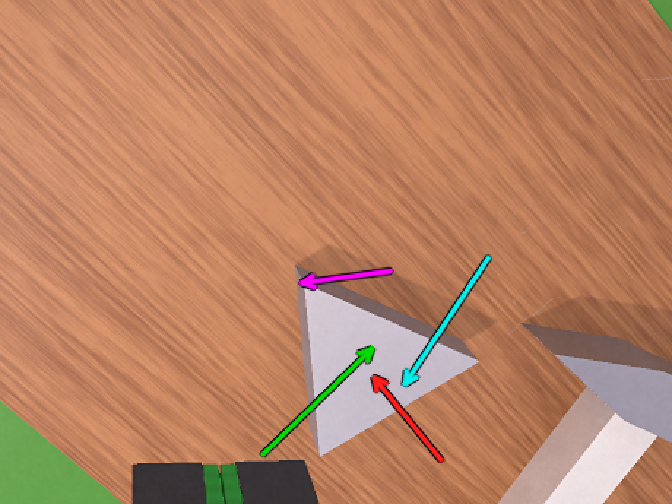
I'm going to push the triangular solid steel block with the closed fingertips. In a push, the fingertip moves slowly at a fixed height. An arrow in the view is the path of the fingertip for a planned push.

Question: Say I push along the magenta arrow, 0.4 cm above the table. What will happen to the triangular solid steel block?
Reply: It slides, and turns counterclockwise by about 20° (seen from above).
